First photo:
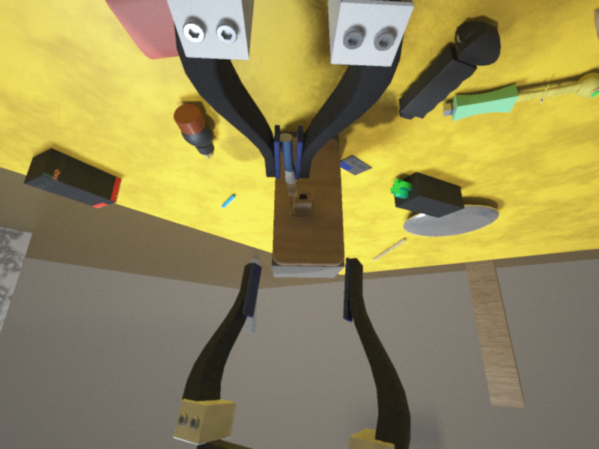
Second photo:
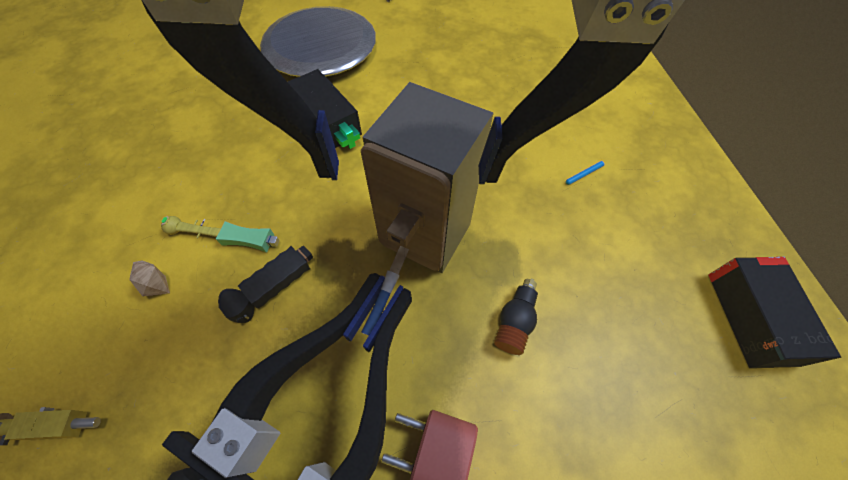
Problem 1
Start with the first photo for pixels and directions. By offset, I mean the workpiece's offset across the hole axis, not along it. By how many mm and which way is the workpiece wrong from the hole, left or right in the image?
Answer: 6.0 mm left
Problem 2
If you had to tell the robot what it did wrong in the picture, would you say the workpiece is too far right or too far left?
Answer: I'd say it's too far left.
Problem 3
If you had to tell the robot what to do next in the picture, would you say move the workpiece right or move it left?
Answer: I'd say move it right.
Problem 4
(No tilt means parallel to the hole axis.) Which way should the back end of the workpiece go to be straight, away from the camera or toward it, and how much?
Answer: Toward the camera, 10 degrees.
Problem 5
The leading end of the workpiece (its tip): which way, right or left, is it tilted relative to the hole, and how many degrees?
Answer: Right, 7°
